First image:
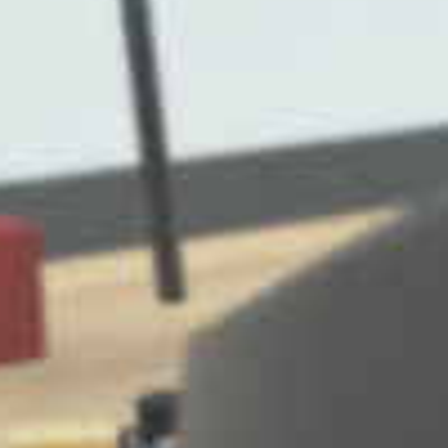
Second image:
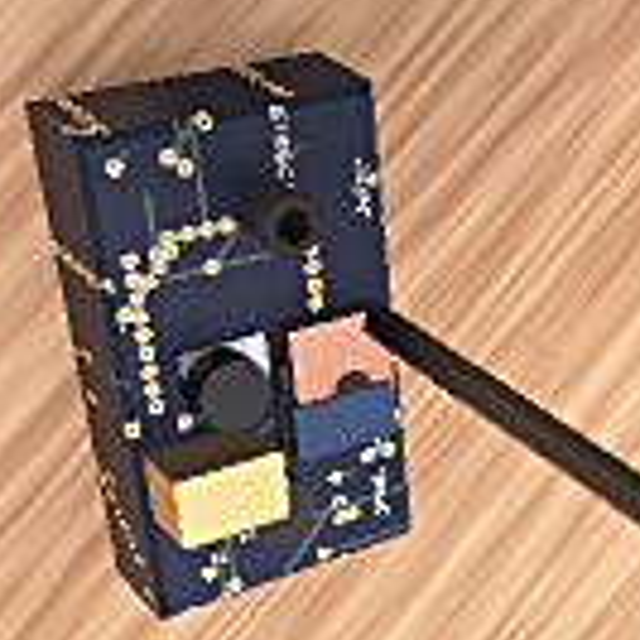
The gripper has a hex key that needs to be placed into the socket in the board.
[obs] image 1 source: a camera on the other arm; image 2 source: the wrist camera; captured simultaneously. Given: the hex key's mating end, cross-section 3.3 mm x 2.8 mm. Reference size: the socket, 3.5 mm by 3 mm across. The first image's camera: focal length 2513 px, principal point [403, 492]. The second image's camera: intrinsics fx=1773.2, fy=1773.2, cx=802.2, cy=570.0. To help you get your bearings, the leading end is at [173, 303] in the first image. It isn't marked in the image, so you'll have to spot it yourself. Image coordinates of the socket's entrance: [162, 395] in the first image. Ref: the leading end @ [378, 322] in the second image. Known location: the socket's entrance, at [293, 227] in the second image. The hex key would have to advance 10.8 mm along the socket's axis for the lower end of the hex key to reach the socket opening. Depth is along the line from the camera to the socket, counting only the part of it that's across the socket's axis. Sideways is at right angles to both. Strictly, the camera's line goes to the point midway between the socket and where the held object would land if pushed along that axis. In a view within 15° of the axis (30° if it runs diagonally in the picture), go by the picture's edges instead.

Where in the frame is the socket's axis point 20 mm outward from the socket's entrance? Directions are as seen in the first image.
[153, 208]

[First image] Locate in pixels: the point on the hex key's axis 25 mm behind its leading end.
[142, 61]

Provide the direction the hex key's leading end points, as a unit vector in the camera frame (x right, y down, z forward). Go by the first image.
[0.11, 0.98, 0.16]

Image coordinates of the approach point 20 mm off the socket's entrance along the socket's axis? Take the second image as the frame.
[412, 309]

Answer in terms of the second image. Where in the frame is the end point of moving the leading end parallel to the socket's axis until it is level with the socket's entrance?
[317, 278]

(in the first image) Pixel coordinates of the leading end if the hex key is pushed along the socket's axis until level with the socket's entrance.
[178, 404]

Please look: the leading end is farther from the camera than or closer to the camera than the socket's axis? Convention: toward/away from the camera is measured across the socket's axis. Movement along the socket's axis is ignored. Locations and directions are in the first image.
closer

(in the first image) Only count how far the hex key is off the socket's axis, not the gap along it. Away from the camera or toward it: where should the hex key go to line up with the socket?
Away from it

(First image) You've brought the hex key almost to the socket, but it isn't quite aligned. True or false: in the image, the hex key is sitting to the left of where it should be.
False

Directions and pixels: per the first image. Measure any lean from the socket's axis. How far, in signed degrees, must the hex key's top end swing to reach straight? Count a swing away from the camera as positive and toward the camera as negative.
-5.8°

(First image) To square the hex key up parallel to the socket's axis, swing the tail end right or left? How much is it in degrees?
right, 4.4 degrees

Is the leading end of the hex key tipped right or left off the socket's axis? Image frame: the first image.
right

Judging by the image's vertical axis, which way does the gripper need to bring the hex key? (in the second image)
Up

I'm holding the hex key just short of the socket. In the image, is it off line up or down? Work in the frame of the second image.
down
